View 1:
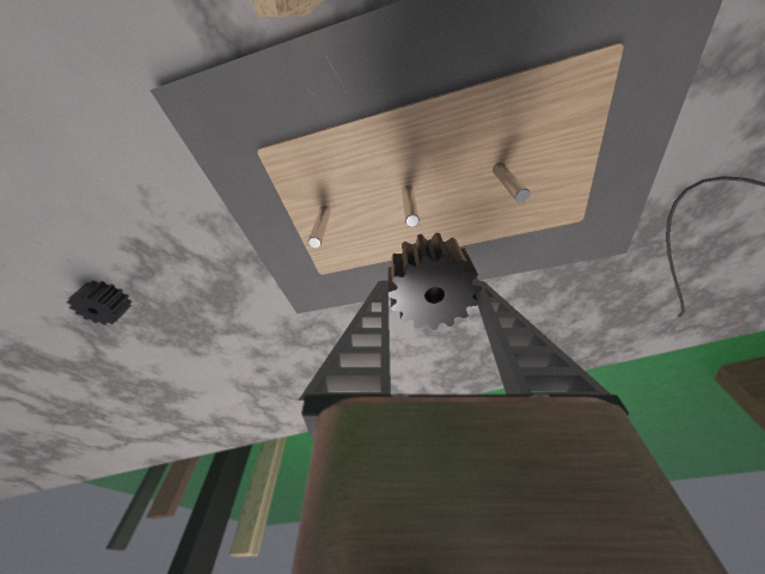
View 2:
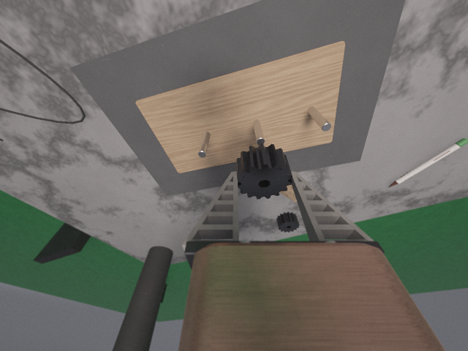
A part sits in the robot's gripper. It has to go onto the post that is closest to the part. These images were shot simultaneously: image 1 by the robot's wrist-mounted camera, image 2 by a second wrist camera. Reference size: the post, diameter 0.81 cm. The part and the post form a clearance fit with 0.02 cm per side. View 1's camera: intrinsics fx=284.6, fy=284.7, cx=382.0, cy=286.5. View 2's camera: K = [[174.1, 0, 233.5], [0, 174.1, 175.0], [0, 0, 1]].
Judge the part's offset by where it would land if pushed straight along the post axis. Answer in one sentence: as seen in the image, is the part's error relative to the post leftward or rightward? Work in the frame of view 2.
Its error is leftward.
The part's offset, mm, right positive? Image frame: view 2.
-3 mm
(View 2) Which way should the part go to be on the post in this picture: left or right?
right
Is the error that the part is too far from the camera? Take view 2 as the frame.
No
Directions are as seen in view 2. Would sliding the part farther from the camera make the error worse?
No
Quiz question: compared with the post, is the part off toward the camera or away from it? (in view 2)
Toward it
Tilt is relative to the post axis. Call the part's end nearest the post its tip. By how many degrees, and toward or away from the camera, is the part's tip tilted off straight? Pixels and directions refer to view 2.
7 degrees, toward the camera.
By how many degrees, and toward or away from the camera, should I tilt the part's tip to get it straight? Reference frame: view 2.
7 degrees, away from the camera.
